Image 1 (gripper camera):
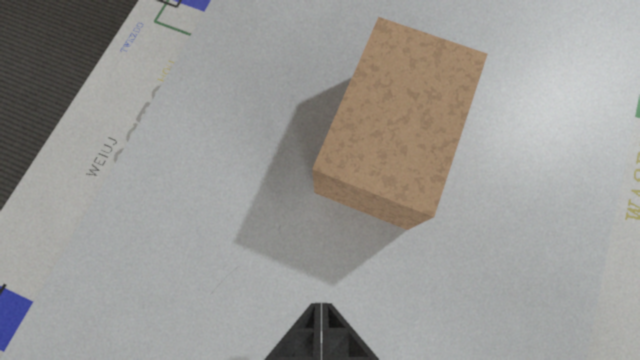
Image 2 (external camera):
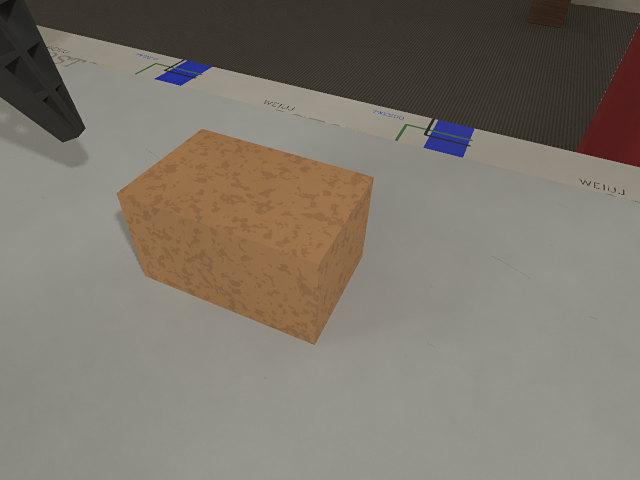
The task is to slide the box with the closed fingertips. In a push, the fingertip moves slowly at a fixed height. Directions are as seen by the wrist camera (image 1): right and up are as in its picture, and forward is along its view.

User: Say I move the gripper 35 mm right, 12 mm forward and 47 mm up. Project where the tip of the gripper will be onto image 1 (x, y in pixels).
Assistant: [406, 187]

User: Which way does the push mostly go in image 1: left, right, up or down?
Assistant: up

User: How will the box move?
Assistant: It slides, and turns counterclockwise by about 10° (seen from above).
